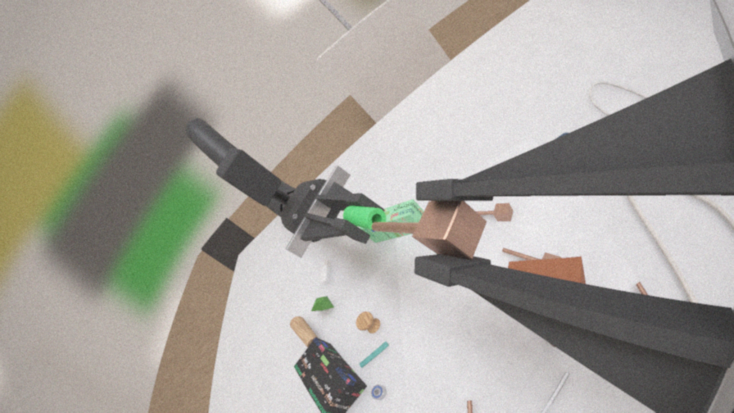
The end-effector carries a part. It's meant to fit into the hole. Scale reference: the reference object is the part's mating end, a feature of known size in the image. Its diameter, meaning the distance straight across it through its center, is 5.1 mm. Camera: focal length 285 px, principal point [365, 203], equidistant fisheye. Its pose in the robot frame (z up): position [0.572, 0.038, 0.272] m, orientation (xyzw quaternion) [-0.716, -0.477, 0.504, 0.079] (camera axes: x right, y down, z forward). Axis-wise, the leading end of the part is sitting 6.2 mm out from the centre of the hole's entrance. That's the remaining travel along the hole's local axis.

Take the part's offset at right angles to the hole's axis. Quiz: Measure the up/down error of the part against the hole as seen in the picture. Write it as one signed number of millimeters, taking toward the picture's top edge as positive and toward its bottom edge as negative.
-4.1 mm

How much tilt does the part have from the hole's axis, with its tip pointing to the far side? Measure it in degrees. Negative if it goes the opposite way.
2

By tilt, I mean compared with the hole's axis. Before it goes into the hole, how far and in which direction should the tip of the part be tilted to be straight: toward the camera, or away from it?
2° toward the camera

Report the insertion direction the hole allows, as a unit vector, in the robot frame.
[-0.75, -0.65, -0.14]

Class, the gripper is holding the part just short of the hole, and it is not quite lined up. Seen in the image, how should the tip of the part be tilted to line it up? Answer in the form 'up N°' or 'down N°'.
up 4°

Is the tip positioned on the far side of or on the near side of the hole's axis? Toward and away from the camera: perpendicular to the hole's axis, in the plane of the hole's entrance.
near side

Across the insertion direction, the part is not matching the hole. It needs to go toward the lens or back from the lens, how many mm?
Back from the lens, 3.3 mm.

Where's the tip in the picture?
[375, 226]

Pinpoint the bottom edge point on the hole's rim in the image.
[375, 225]

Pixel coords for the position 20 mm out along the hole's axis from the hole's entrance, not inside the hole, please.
[395, 222]

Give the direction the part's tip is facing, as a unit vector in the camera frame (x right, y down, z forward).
[-0.42, 0.05, 0.91]

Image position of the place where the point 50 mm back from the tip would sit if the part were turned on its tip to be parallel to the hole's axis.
[433, 238]

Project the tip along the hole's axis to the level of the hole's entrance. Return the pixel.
[370, 225]

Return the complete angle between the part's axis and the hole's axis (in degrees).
5°
